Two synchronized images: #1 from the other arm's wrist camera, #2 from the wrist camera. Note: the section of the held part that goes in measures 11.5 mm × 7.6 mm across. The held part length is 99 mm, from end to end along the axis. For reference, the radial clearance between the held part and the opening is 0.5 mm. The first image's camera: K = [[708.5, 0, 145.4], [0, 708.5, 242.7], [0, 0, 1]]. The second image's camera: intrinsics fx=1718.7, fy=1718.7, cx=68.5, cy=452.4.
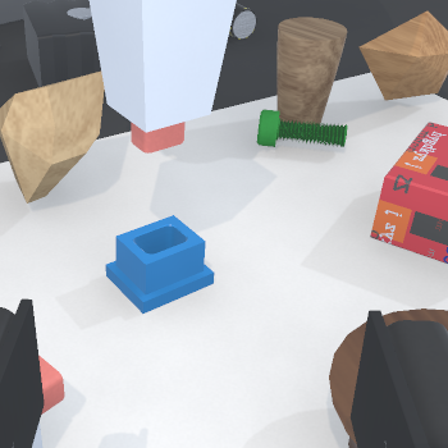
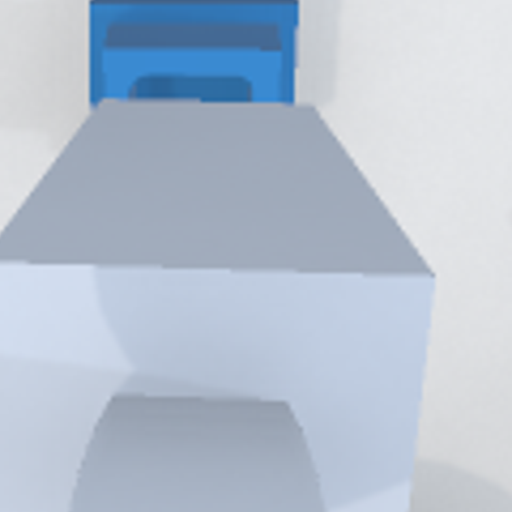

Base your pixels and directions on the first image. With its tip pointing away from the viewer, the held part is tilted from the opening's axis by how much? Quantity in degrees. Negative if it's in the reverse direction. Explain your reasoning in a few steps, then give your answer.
If it were straight, the held part would be seen about 62° from end-on
It's seen about 62° from end-on
Its tail end leans 62 - 62 = 0°
So: 0
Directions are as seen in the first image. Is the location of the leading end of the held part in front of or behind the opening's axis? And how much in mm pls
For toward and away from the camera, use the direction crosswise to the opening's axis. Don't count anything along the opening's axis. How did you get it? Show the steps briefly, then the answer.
The first image: tip at [157, 142], opening at [160, 238]
The second image: tip at [203, 162], opening at [190, 116]
Let g be the gap along the axis, d the offset away from the first image's camera, and s the offset to the right in the first image
s ≈ -1.2 mm
In the first image it looks 22.9 mm out along the axis: 0.81 g + 0.58 d = 22.9
In the second image it looks 4.0 mm out along the axis: 0.32 g - 0.79 d + 0.52 s = 4.0
Solving: g = 25.2 mm, d = 4.3 mm
So: Behind, 4.3 mm
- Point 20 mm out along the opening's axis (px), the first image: [162, 170]
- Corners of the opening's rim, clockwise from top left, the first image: [130, 238], [171, 223], [190, 239], [149, 255]
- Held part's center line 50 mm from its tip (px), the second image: [197, 431]
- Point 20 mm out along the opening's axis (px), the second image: [187, 186]
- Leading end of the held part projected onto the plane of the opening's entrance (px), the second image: [205, 76]
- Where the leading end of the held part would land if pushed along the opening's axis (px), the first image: [155, 229]
